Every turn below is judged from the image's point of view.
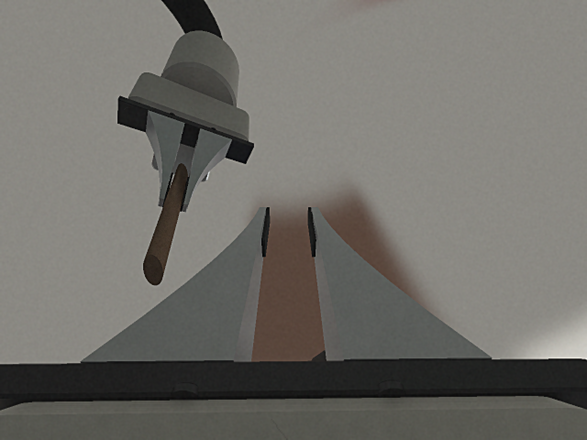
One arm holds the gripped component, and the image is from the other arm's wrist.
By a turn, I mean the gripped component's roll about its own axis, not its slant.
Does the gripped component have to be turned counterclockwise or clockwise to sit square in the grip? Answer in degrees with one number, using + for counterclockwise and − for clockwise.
-14
